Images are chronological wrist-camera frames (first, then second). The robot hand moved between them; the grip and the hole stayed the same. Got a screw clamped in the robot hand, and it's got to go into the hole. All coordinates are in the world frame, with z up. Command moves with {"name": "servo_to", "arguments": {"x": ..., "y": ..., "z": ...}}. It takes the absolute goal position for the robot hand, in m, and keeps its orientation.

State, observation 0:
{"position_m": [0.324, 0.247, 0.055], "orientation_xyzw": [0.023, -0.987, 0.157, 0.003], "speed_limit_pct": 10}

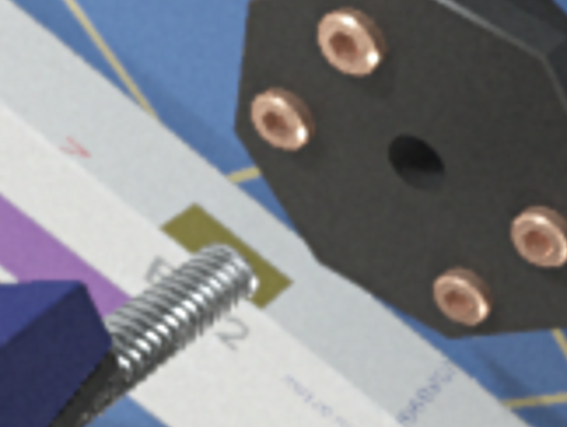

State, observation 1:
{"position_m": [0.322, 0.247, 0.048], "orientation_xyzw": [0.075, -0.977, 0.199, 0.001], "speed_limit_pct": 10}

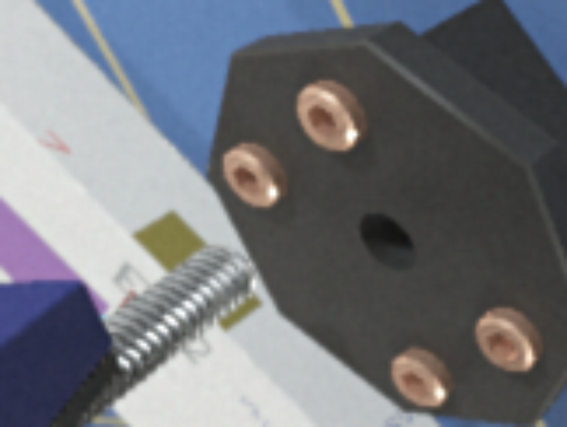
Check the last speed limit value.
10%
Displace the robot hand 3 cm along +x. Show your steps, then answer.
Now at [0.322, 0.247, 0.048]
Move by [0.030, 0.000, 0.000]
x: 0.322 + 0.030 = 0.352
y: 0.247 + 0.000 = 0.247
z: 0.048 + 0.000 = 0.048
=> {"name": "servo_to", "arguments": {"x": 0.352, "y": 0.247, "z": 0.048}}
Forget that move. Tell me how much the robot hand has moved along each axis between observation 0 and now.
[-0.002, 0.000, -0.007]
